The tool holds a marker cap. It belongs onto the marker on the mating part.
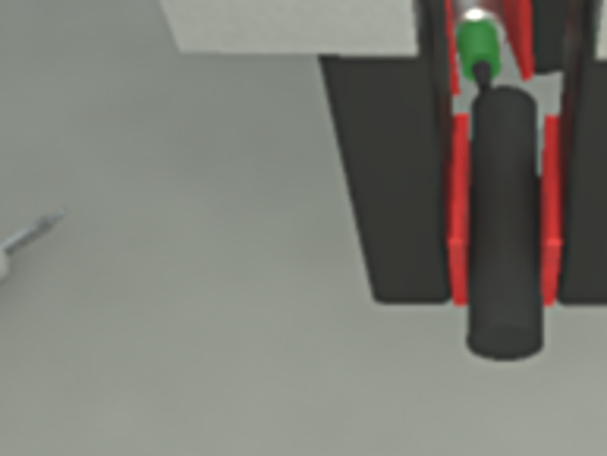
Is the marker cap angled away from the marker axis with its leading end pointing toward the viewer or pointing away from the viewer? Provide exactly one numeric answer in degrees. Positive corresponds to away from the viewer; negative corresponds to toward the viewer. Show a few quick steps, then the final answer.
If it were straight, the marker cap would be seen about 46° from end-on
It's seen about 48° from end-on
Its rear end leans 48 - 46 = 2° away from the viewer, so its leading end points toward the viewer
So: -2
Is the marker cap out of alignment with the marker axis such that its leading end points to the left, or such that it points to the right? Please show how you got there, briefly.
Leading end at [504, 107]
30 mm back along its center line: [504, 264]
If it were straight, that would be at [528, 258]
The difference has a component of 24.2 px to the left
At about 6.87 px/mm, that's 24.2 / 6.87 = 3.5 mm
Its rear end leans asin(3.5 / 30) = 7° that way, so its leading end points to the right
So: right
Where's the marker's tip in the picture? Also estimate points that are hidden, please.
[484, 89]
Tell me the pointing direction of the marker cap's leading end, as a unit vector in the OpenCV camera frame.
[-0.01, -0.87, 0.49]
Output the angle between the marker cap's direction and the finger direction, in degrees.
90
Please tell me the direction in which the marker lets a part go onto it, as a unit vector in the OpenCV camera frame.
[-0.12, -0.84, 0.53]
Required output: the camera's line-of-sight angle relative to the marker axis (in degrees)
45
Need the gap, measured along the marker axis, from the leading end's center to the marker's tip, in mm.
4.6
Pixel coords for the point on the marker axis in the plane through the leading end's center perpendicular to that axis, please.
[487, 110]
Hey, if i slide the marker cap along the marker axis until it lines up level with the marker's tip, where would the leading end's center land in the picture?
[500, 86]
